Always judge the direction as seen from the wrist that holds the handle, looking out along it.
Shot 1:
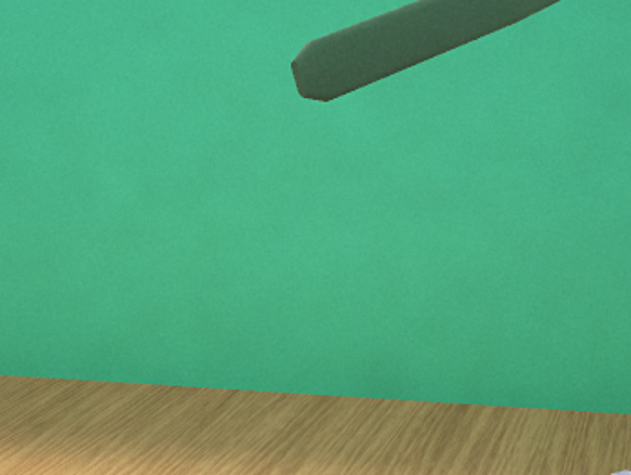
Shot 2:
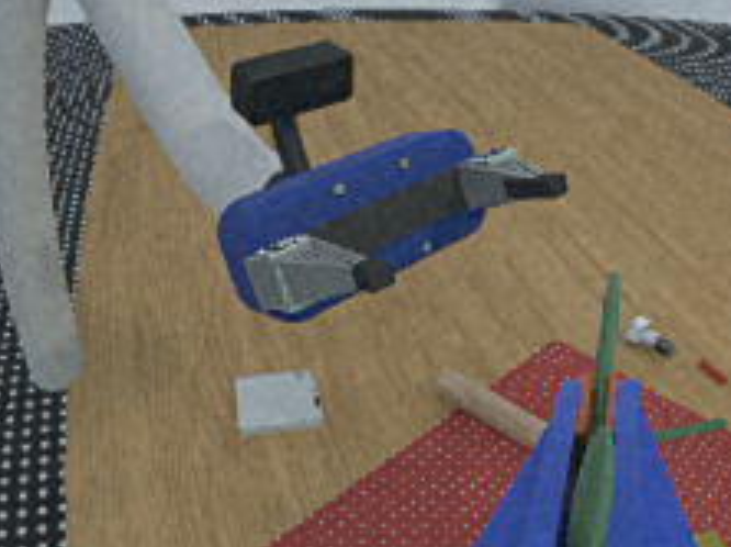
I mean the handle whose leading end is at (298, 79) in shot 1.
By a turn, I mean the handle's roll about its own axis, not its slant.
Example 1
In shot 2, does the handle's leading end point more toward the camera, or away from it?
Away
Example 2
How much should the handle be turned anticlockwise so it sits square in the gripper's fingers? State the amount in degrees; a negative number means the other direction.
13
